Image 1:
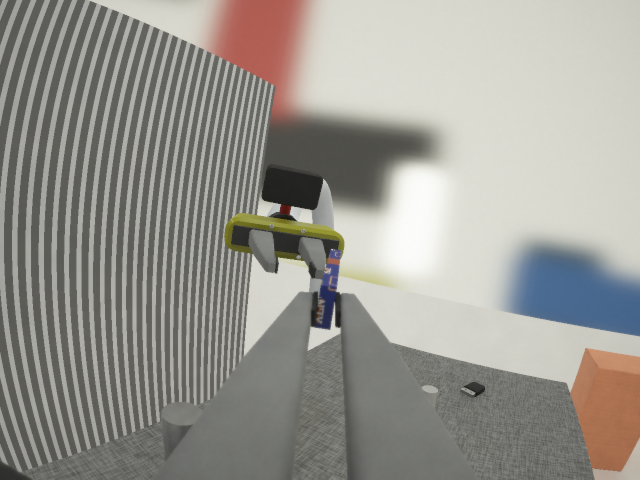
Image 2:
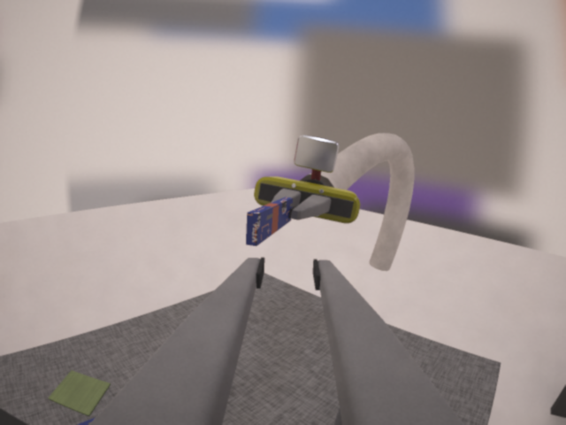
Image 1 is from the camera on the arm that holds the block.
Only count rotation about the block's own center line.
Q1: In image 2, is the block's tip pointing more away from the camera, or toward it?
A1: Toward
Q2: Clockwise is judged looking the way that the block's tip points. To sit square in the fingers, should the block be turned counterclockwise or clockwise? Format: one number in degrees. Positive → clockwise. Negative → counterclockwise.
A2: -6
